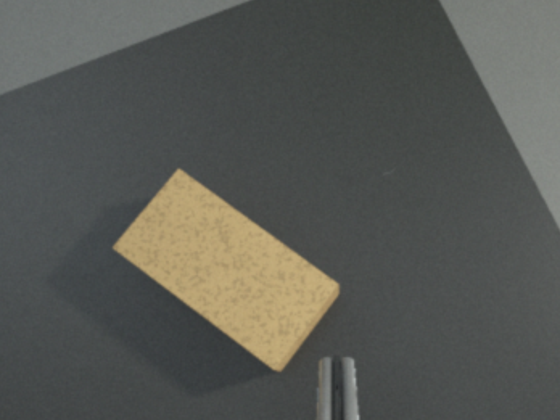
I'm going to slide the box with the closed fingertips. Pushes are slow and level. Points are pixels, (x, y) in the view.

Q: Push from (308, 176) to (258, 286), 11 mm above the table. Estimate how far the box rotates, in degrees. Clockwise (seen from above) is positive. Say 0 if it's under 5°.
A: 34
